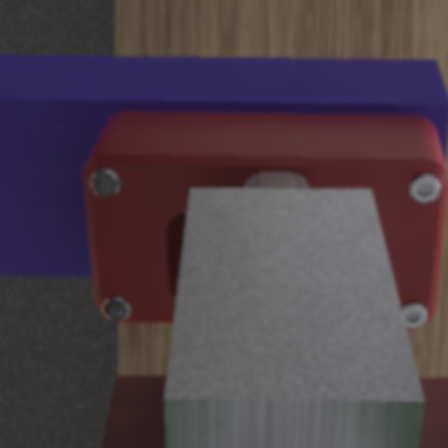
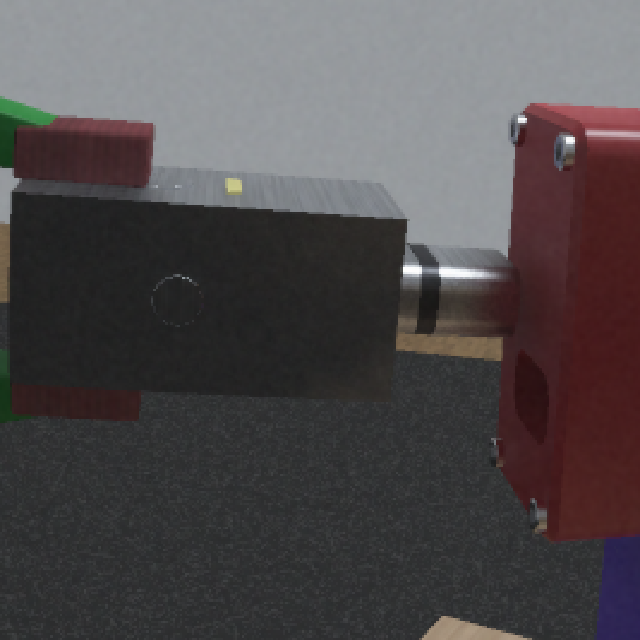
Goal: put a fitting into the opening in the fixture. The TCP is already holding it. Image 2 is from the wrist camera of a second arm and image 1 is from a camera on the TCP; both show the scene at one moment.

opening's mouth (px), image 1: [199, 260]
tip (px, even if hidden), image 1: [276, 219]
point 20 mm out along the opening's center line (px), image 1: [189, 303]
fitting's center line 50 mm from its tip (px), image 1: [282, 338]
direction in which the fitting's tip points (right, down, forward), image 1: [0.00, -0.55, 0.84]
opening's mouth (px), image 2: [530, 396]
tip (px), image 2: [505, 293]
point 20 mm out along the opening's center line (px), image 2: [429, 399]
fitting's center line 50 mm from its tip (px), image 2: [254, 278]
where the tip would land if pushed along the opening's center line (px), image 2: [520, 292]
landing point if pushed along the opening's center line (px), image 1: [276, 213]
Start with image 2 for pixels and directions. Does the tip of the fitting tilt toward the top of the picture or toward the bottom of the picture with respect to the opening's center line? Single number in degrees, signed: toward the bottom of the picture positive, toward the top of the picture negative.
+3.1
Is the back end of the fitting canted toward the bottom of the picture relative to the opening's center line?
no
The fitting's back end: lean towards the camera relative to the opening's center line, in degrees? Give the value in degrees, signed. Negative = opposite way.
+0.9
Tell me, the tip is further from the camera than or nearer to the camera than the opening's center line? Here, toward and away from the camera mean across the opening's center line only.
further
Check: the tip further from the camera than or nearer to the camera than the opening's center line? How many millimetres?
further, 6.0 mm
